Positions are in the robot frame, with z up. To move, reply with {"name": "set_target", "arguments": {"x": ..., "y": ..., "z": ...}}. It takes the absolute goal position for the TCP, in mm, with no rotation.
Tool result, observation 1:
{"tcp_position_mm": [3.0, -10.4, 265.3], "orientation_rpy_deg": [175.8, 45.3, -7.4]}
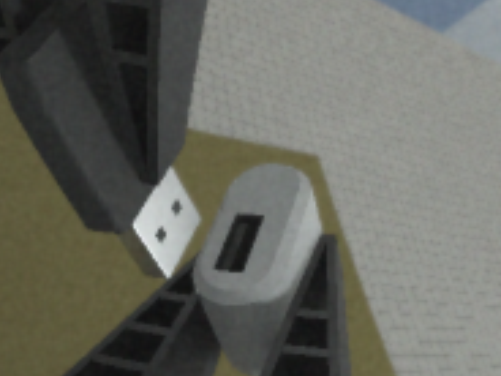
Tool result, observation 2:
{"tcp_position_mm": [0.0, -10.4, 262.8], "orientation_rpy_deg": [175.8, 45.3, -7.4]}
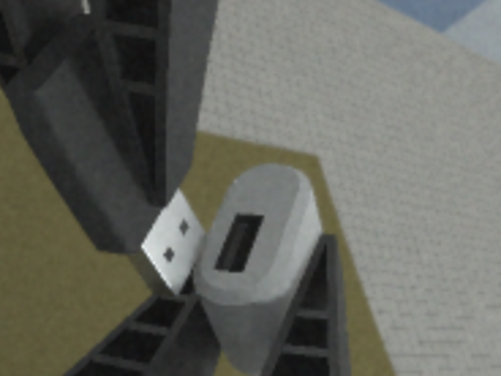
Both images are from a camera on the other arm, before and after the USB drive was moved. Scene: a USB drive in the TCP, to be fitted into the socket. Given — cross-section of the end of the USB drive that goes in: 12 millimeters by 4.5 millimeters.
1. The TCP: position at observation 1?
[3.0, -10.4, 265.3]
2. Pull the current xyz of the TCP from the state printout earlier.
[0.0, -10.4, 262.8]
